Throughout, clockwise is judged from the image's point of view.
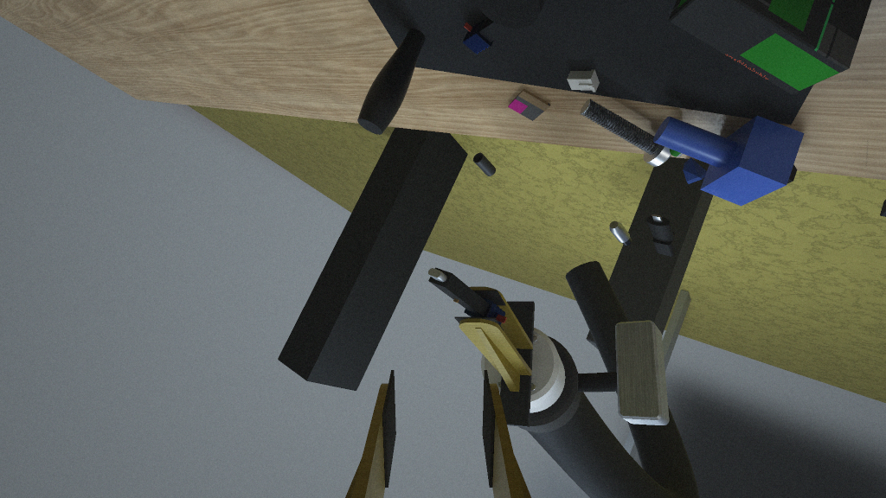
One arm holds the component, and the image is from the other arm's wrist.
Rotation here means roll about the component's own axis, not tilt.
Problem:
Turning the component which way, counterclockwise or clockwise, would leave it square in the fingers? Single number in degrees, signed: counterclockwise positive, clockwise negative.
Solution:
22.8
